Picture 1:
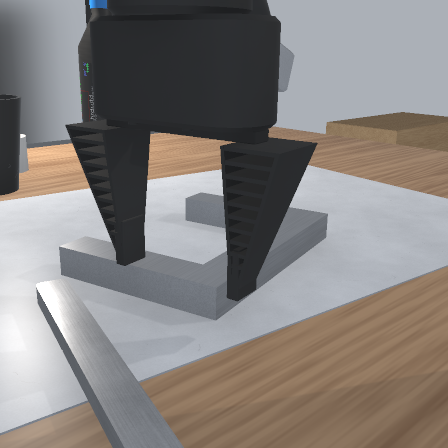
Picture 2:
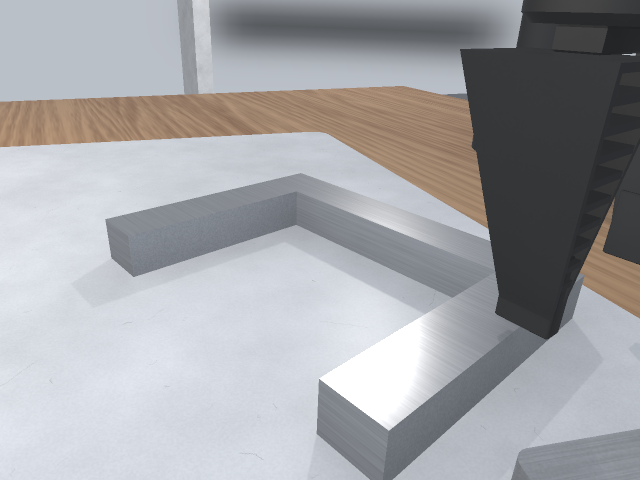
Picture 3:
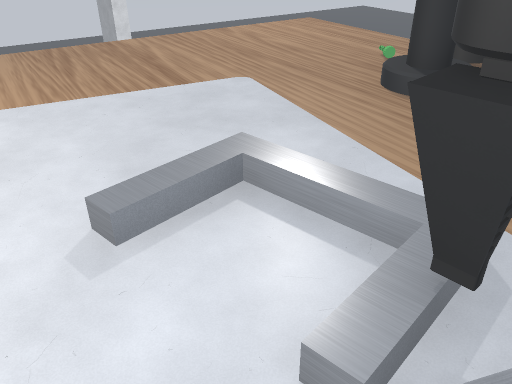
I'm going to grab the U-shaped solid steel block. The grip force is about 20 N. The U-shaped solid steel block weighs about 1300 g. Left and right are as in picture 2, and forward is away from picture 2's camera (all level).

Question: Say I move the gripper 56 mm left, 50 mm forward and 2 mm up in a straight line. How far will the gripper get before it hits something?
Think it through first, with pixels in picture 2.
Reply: Path of the gripper's tip: (583, 286) to (402, 221)
Height above the table: 24 mm to 26 mm
Nothing is in the way.
Answer: All the way
